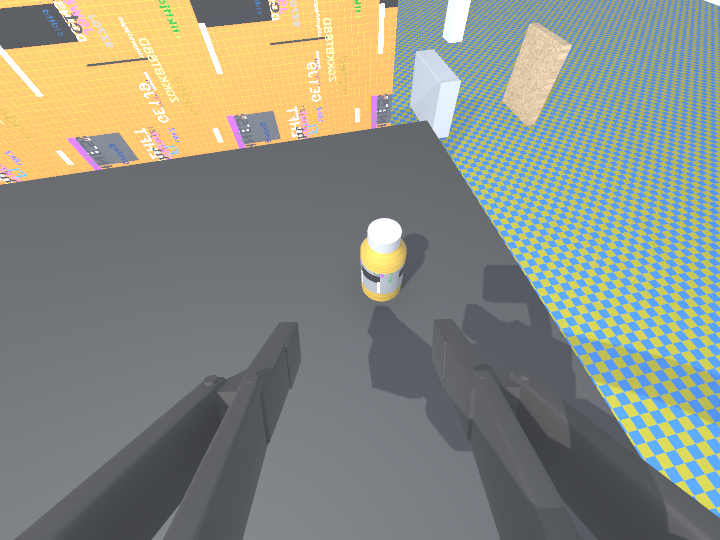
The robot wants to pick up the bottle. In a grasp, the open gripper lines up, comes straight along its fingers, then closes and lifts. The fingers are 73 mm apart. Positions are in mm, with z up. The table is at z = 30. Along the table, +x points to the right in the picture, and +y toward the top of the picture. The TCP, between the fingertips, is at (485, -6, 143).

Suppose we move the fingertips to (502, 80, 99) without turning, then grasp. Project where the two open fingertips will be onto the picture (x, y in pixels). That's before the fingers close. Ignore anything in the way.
(341, 261) and (430, 259)

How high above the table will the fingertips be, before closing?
69 mm

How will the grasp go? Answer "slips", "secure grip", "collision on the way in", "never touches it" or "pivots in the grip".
slips

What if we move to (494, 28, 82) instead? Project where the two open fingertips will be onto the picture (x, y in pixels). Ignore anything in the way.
(330, 328) and (424, 326)

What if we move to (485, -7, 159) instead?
(293, 332) and (438, 329)

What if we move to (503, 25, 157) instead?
(332, 280) and (461, 277)
